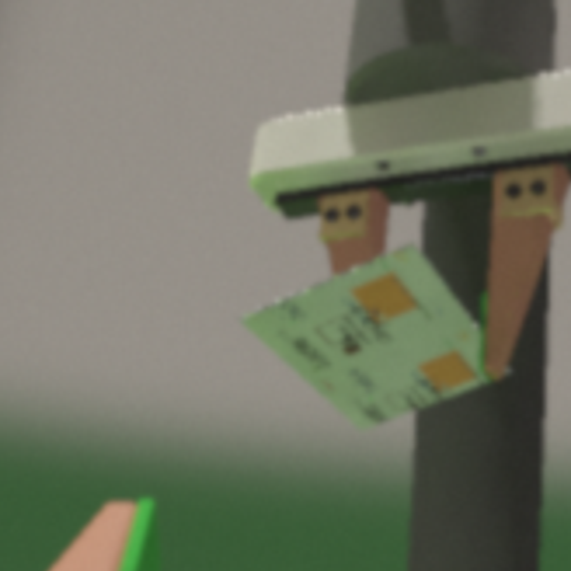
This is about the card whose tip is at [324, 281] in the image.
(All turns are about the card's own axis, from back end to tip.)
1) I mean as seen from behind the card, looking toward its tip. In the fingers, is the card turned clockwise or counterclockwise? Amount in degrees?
19° clockwise
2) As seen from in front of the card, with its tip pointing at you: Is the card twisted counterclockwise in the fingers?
yes
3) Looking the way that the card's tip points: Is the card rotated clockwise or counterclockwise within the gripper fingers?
clockwise
